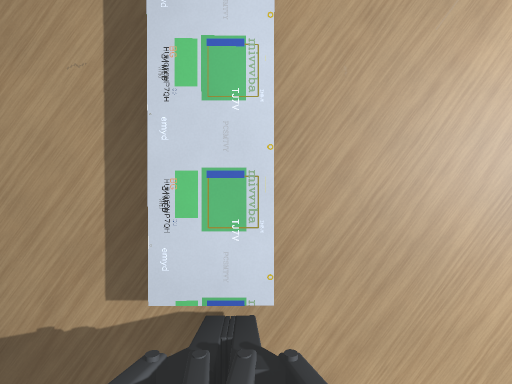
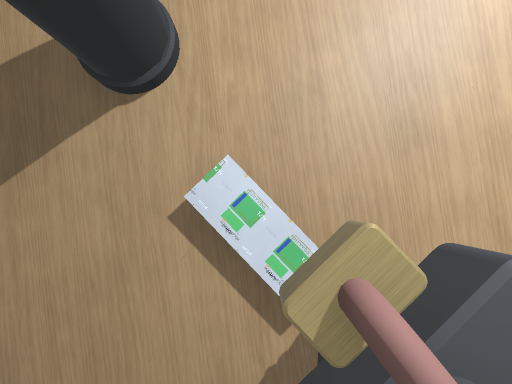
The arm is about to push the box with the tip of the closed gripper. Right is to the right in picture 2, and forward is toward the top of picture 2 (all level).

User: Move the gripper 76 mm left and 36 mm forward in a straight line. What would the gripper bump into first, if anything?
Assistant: The box
